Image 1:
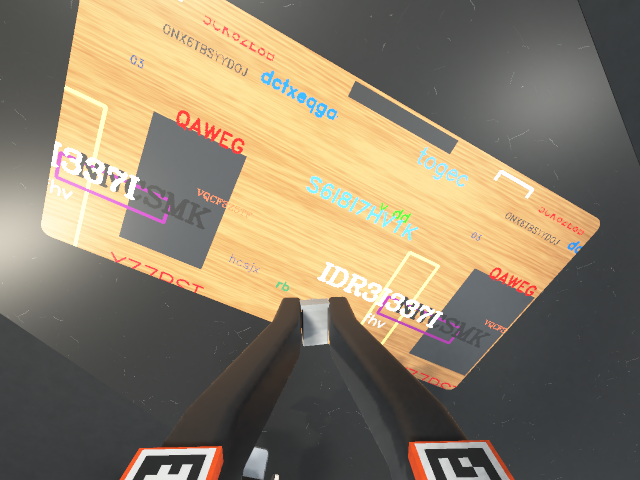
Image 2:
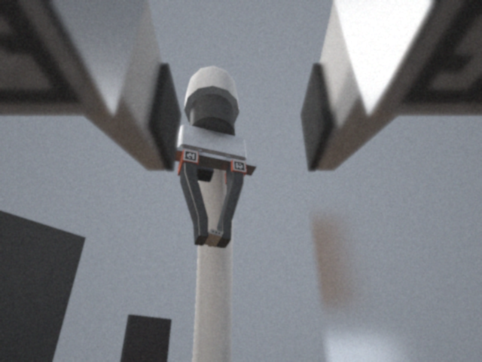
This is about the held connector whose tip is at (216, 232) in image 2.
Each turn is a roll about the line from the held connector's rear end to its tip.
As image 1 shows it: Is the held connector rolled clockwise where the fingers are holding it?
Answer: No

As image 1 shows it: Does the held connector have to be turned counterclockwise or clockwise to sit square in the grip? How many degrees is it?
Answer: Clockwise, 8.9 deg

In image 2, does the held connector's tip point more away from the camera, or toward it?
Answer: Toward
